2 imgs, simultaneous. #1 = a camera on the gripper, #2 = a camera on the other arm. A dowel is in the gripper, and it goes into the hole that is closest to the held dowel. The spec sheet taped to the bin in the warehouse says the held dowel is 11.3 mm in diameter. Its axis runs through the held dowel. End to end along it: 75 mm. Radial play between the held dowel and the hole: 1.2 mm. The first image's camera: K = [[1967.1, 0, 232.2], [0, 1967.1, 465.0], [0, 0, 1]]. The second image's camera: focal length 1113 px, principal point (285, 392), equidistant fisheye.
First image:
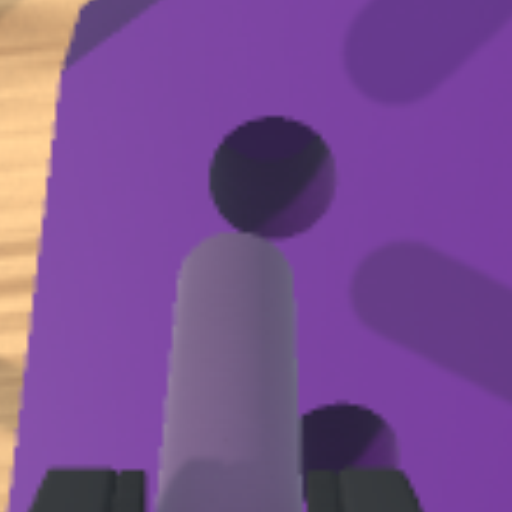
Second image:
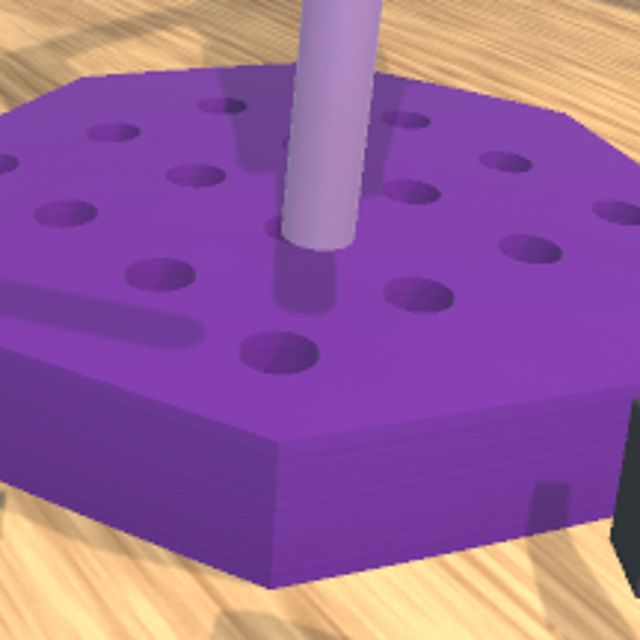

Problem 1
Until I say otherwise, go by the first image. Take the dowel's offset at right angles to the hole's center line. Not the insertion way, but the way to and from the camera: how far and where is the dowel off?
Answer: 3.4 mm too far from the camera
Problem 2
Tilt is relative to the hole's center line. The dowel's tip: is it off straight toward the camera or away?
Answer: Toward, by 2°.
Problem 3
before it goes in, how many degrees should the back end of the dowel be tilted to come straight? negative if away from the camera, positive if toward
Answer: +2°
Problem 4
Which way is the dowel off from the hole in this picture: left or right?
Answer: left
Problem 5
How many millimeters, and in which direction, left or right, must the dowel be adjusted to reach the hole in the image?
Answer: 4.1 mm, right
